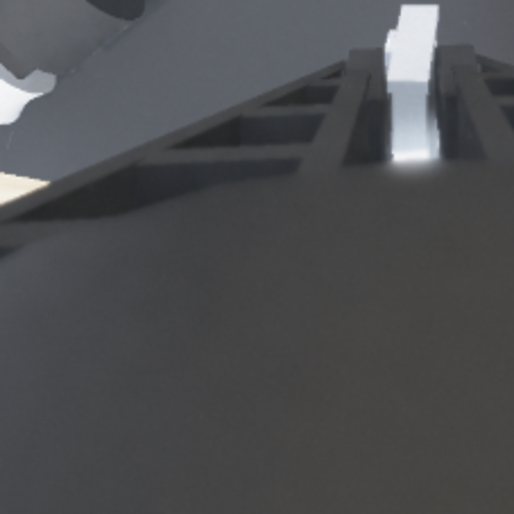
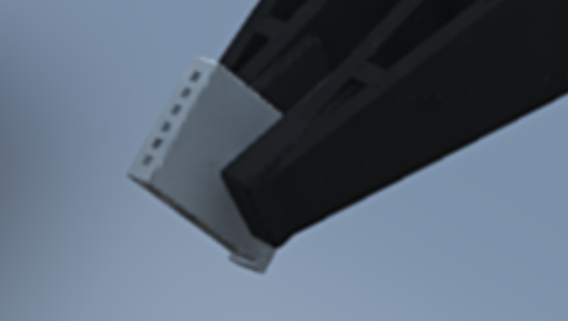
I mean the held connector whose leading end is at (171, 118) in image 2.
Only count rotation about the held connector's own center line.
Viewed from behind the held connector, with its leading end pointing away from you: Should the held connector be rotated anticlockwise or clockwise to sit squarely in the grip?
anticlockwise

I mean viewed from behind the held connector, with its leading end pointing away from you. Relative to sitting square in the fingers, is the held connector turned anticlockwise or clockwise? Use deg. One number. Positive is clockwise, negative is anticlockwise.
+6.7

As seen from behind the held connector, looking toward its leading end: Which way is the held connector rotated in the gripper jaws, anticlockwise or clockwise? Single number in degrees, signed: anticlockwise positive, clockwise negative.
-6.7

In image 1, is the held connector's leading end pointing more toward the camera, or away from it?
away

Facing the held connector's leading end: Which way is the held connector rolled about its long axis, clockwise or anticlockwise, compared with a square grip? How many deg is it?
6.7 degrees anticlockwise
